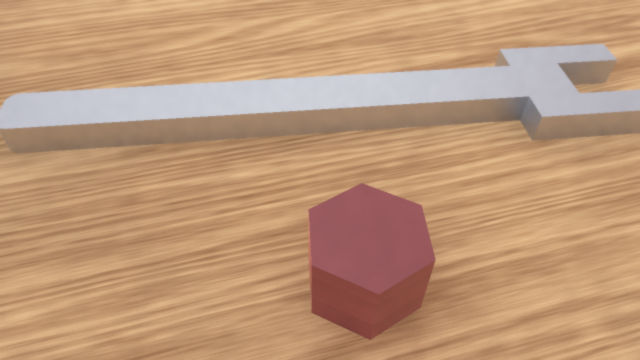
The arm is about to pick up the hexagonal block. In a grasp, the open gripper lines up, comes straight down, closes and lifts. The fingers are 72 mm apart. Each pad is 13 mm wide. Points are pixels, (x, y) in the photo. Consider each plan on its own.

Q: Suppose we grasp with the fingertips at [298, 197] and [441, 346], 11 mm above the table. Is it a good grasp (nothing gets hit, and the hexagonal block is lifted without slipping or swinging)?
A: Yes

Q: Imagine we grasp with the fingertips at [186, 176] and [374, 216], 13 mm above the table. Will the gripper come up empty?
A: Yes

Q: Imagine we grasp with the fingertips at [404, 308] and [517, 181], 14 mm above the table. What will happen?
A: A finger hits the hexagonal block on the way in.

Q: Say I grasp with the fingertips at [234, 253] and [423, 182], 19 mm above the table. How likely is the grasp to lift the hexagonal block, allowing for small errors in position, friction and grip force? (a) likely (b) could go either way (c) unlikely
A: b

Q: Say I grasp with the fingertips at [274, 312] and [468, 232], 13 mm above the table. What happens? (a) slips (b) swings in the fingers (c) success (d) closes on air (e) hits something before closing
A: c

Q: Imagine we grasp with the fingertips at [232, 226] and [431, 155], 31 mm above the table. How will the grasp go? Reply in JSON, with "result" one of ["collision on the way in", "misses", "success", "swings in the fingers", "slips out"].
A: {"result": "misses"}
